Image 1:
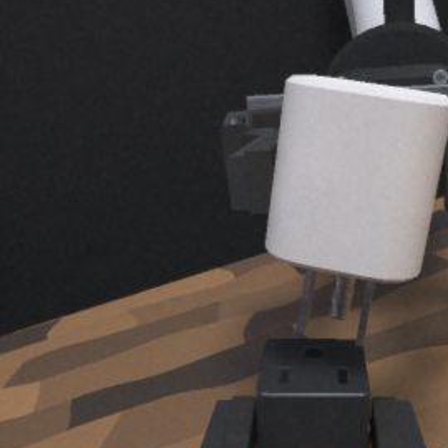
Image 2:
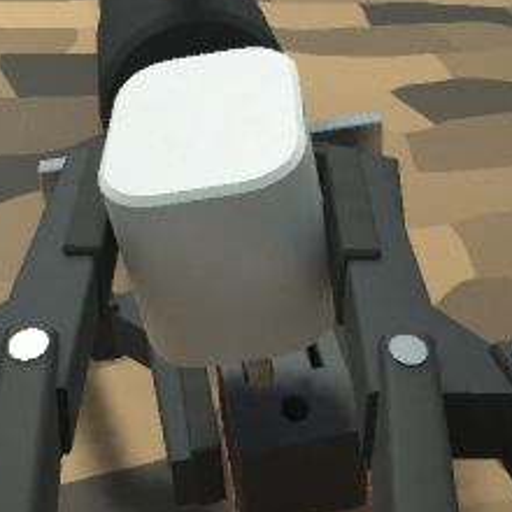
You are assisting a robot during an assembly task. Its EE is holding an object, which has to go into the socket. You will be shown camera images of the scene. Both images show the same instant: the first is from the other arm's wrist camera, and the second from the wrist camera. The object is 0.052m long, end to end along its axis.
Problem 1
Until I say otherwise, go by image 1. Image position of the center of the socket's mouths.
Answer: (313, 363)
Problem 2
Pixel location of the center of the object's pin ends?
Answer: (334, 326)
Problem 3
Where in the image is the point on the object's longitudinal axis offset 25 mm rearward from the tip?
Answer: (352, 218)
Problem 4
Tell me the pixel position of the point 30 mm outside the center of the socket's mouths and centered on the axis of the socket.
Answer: (313, 236)
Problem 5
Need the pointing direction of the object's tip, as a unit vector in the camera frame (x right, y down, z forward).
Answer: [-0.14, 0.95, 0.28]
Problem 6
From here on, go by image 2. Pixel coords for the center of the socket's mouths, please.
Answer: (287, 380)
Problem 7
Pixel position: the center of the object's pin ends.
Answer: (260, 348)
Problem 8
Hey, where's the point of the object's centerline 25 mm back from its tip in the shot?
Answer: (235, 244)
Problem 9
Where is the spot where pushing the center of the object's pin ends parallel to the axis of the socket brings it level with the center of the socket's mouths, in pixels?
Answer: (262, 385)
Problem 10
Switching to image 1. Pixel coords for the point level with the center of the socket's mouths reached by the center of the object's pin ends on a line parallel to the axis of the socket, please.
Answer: (334, 363)
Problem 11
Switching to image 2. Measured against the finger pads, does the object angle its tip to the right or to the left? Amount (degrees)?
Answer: 12° right
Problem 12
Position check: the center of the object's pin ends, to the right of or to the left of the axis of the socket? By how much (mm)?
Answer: 4.6 mm left
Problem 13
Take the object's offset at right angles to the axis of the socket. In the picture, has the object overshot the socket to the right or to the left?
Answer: It has overshot to the left.
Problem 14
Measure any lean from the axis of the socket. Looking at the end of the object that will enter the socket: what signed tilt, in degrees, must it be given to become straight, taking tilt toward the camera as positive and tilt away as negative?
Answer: 2°
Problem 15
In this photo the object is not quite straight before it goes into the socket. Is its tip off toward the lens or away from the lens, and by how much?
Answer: Away from the lens, 2°
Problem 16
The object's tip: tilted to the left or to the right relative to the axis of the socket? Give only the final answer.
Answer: right
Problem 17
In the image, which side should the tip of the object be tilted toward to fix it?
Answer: Left
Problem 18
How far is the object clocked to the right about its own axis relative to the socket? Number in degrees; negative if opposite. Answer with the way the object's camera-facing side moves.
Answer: -10
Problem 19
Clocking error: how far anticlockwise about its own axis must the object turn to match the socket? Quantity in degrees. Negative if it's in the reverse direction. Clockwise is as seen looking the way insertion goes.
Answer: +10
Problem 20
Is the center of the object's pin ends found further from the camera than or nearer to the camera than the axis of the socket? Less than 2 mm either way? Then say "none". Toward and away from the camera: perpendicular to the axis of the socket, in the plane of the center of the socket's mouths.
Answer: none
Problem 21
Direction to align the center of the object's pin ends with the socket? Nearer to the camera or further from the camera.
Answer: further
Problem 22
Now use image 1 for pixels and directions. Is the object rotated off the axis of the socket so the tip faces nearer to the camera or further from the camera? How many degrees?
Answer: 1° nearer
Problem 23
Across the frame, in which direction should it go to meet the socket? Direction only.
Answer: left
